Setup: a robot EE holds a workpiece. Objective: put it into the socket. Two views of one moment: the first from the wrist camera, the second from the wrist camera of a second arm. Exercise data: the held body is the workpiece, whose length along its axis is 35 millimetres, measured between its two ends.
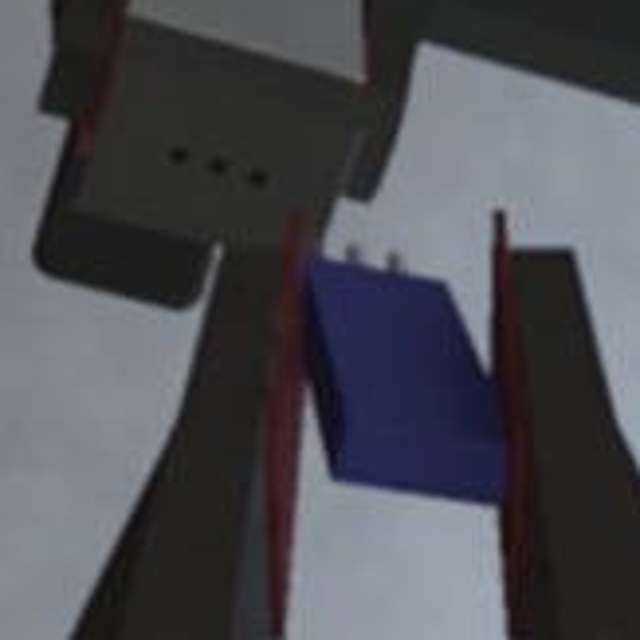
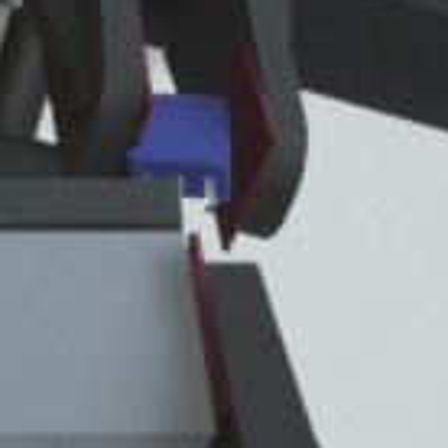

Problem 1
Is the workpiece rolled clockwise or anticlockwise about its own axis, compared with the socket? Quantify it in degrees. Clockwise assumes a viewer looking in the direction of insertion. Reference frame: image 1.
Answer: Anticlockwise, 3°
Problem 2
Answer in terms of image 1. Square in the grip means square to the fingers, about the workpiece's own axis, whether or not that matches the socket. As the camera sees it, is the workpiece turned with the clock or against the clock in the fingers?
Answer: with
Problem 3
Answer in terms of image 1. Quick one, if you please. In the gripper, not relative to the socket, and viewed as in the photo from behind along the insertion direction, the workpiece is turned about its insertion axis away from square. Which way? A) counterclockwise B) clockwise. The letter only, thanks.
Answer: B
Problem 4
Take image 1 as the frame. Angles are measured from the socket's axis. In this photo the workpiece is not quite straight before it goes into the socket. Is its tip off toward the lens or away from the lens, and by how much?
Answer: Away from the lens, 6°
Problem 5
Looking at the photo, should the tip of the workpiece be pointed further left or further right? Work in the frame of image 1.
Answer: It should be pointed further right.
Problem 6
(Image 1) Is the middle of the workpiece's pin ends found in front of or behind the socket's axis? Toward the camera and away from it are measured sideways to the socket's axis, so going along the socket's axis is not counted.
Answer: Behind
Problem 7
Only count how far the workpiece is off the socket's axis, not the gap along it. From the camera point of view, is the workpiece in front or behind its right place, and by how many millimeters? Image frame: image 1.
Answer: Behind, 2.1 mm
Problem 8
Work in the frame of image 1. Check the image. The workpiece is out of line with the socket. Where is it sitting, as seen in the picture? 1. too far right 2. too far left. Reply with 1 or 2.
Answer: 1
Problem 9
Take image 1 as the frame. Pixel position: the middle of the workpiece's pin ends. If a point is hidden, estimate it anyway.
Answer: (353, 249)
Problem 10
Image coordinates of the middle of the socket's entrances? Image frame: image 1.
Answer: (217, 167)
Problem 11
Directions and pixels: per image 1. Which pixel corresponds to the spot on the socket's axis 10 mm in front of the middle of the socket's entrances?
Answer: (210, 223)
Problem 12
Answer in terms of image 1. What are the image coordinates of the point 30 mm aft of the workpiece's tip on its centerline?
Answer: (413, 428)
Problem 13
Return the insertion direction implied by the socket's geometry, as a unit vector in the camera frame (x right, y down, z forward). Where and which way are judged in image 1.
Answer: [-0.04, -0.38, 0.93]
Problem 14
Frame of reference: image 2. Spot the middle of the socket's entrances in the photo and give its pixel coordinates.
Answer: (65, 243)
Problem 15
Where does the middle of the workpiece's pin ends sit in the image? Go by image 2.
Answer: (176, 206)
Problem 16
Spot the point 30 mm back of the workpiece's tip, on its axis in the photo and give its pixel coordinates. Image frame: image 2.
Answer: (180, 121)
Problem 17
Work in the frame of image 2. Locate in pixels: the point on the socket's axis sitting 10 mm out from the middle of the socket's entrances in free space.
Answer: (65, 196)
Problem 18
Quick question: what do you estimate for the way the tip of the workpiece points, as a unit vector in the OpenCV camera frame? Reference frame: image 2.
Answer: [-0.10, 0.30, -0.95]
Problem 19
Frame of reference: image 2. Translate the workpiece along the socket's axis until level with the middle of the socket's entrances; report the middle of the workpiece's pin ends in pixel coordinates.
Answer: (183, 250)
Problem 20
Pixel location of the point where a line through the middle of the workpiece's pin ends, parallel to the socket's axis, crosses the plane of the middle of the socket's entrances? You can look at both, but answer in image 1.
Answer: (352, 196)
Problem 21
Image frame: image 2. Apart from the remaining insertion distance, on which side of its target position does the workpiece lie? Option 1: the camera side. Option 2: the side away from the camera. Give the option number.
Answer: 2
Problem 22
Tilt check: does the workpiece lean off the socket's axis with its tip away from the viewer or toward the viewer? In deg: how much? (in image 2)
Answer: Toward, 8°
